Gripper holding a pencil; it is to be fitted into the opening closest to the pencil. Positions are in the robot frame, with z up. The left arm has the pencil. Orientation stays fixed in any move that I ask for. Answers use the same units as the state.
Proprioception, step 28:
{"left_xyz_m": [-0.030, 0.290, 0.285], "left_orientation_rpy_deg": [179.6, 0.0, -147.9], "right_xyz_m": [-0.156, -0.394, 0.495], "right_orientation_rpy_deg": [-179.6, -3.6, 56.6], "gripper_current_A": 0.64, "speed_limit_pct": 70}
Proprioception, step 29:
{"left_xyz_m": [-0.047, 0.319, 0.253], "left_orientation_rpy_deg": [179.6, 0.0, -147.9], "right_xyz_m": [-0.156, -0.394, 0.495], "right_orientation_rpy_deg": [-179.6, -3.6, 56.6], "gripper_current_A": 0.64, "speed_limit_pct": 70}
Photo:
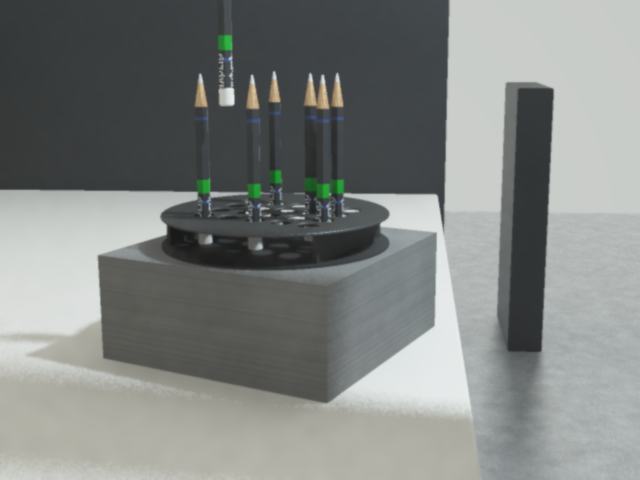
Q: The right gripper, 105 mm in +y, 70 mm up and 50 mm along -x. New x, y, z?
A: [-0.206, -0.289, 0.565]
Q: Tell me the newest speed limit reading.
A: 70%
